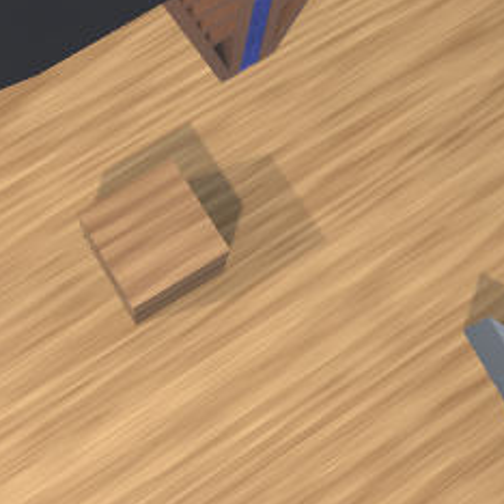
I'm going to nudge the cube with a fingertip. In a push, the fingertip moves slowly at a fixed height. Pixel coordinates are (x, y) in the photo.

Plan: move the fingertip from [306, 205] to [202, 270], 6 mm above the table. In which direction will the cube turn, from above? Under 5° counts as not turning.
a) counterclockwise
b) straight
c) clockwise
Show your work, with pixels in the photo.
In the photo, it goes mostly left.
The center of mass is at [153, 243]. Projected to the push's height, it's at [153, 251].
The push's line passes below the center of mass.
Pushing left, below the center of mass, turns it clockwise.
Answer: c
